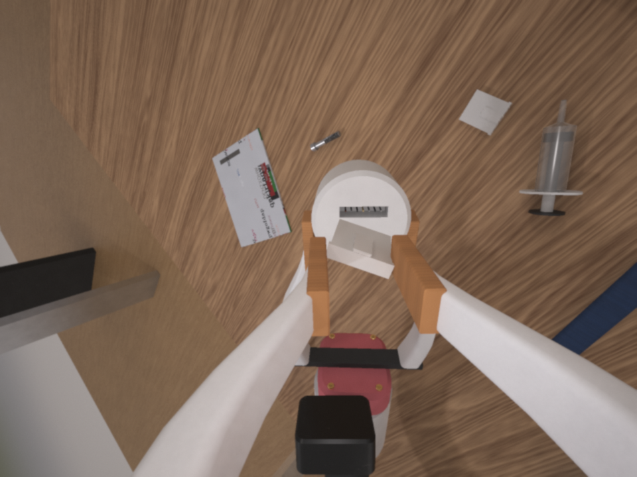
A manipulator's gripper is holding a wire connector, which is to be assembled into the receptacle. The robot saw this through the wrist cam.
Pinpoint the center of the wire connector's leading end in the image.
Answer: [363, 232]

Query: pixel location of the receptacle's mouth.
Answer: [363, 212]

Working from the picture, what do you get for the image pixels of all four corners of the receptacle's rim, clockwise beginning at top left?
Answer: [339, 206], [388, 206], [387, 217], [339, 217]

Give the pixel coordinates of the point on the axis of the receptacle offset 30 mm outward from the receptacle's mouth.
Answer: [368, 234]

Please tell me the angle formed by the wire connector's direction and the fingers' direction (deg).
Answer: 11

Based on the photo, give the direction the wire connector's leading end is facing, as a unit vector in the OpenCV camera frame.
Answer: [0.19, -0.41, 0.89]

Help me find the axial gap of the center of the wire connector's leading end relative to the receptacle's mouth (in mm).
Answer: 18.5

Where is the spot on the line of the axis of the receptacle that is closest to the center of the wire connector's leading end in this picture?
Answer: [366, 224]

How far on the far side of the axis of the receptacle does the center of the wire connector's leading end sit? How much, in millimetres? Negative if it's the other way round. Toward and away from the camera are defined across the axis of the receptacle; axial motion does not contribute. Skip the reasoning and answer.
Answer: +3.2

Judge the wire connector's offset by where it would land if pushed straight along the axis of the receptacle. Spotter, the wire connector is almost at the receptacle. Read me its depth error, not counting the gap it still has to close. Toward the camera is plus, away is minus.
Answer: -3.2 mm

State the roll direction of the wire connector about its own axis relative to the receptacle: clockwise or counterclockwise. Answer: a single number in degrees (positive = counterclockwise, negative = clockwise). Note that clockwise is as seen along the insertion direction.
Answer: -18

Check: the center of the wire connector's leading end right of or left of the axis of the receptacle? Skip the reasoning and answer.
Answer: left

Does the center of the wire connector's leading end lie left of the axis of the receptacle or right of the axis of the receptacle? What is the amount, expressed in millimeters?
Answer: 2.3 mm left

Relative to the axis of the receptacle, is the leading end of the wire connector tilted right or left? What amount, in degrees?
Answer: 7° right

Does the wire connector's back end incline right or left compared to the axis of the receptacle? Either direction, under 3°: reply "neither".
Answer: left

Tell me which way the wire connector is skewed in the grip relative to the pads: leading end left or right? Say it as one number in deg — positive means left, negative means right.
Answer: -11

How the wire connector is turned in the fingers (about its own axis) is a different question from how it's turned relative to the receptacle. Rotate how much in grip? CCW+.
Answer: +17°

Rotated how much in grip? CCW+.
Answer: -17°
